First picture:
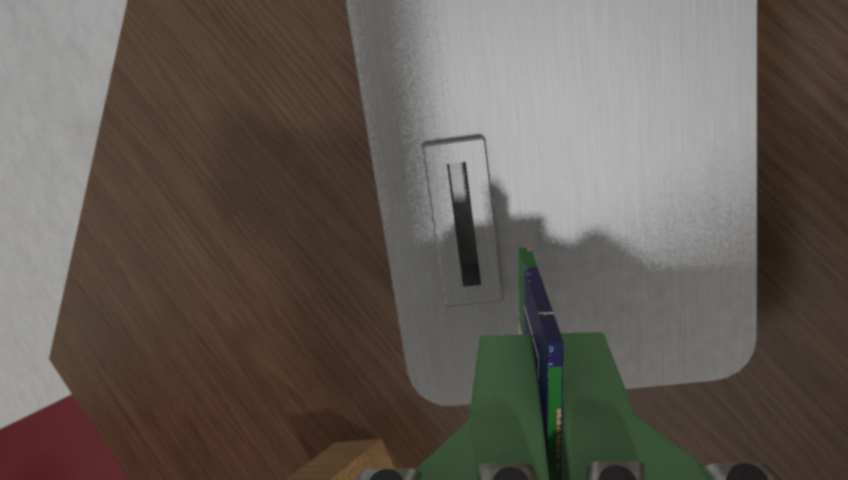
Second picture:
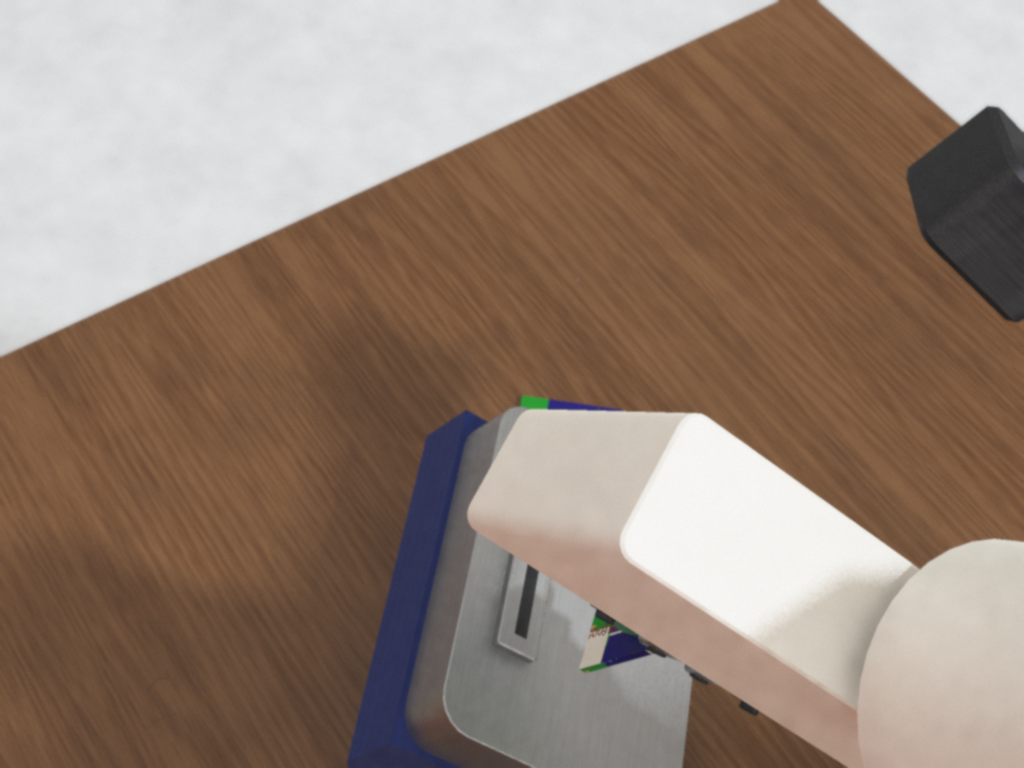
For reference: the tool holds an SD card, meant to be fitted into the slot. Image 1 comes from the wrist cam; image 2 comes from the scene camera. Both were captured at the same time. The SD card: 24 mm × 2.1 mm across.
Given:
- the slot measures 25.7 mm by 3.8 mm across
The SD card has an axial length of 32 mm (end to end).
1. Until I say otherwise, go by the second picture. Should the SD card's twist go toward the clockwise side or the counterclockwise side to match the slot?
counterclockwise
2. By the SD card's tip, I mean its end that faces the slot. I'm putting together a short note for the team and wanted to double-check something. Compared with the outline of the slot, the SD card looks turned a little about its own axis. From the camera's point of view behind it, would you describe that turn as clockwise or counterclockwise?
Clockwise
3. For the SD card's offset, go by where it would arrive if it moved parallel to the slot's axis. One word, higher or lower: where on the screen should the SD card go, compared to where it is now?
higher
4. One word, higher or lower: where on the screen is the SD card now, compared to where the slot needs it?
lower
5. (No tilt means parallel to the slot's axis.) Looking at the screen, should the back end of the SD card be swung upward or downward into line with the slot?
upward
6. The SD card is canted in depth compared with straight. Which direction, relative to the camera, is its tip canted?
Away from the camera
